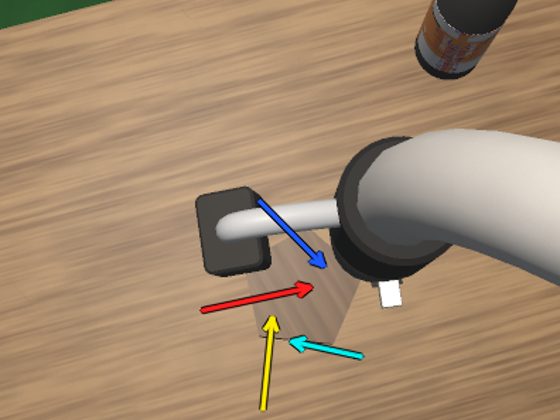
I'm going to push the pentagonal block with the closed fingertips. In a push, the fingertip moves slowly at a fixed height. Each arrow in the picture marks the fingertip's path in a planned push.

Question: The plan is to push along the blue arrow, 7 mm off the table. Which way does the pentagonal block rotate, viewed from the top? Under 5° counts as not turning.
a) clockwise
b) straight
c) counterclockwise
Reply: a
